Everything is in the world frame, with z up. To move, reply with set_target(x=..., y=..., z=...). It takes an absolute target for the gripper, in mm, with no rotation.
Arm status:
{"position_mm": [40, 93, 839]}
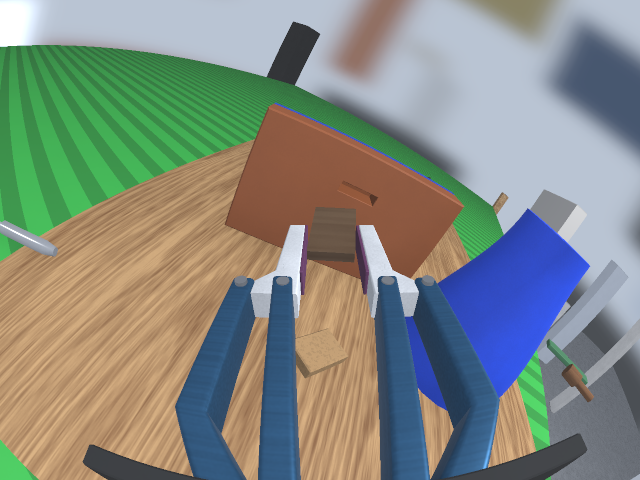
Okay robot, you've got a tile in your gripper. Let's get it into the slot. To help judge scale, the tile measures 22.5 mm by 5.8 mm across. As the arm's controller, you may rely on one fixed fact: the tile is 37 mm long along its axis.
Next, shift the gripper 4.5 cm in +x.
set_target(x=85, y=93, z=839)
